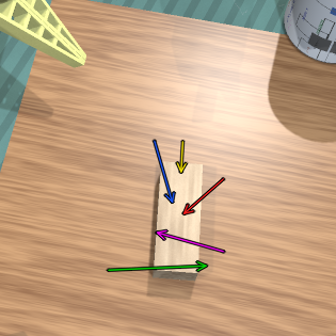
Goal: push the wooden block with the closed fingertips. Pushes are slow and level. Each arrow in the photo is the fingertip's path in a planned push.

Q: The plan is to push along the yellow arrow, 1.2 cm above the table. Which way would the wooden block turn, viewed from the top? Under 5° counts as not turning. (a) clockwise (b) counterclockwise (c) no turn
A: c

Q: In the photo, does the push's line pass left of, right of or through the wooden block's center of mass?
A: Through it

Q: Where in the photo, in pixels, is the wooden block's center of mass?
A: (178, 220)

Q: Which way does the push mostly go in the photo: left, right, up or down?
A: down
